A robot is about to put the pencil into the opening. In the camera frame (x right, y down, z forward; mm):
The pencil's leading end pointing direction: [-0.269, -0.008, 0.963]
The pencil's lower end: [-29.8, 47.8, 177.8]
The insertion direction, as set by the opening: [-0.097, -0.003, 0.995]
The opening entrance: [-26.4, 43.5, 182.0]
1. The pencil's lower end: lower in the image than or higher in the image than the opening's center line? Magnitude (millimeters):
Lower, 4 mm

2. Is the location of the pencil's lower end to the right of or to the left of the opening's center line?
Left

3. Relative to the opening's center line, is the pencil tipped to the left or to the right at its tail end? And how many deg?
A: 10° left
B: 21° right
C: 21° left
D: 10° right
D
